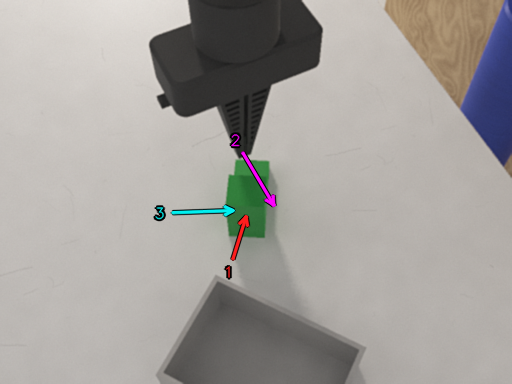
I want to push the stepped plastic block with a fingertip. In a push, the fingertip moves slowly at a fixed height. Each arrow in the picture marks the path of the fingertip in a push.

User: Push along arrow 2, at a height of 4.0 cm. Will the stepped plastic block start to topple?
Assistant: No.
